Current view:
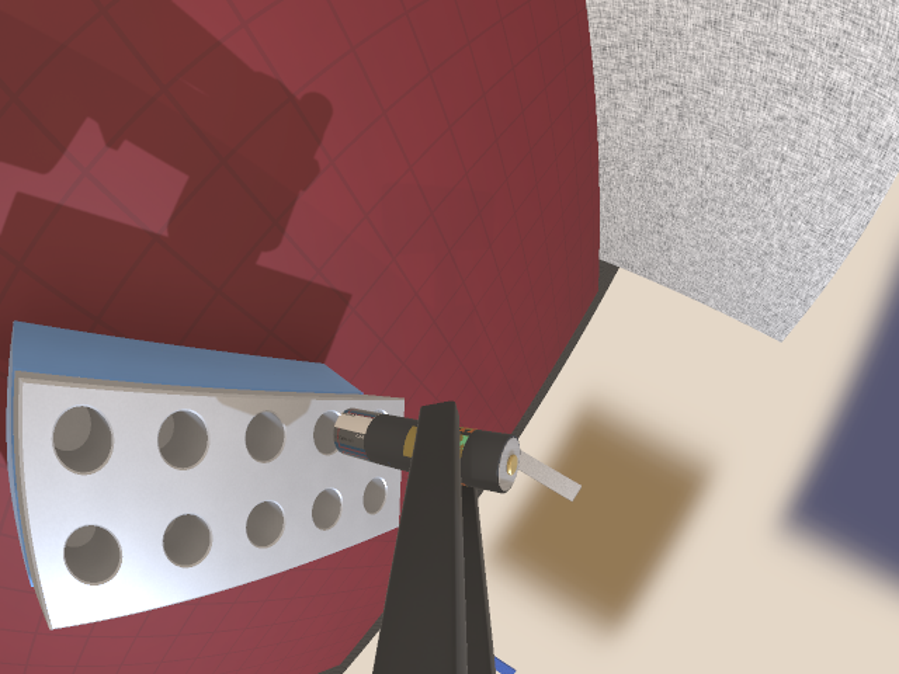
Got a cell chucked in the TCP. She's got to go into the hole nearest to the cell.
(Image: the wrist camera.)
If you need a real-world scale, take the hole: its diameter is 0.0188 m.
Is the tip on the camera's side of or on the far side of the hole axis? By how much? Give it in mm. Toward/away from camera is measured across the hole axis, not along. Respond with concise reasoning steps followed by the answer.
Tip at [349, 431], hole at [329, 432]
Gap along the axis ≈ 20.9 mm
Pushed straight in, it lands at [312, 424]
Its miss has a component of 18.9 px towards the camera
Scale that way ≈ 1.65 px/mm
Offset = 18.9 / 1.65 = 11.5 mm
Final answer: Camera's side, 11.5 mm
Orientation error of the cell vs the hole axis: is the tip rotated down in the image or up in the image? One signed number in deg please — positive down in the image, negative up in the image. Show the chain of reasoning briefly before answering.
Tip at [349, 431]
50 mm back along its center line: [466, 456]
If it were straight, that would be at [468, 449]
The difference has a component of 7.7 px down in the image
At about 3.12 px/mm, that's 7.7 / 3.12 = 2.5 mm
Its back end leans asin(2.5 / 50) = 3° that way, so its tip points up in the image
Final answer: -3
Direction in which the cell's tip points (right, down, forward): [-0.86, -0.04, 0.50]
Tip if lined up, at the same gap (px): [367, 439]
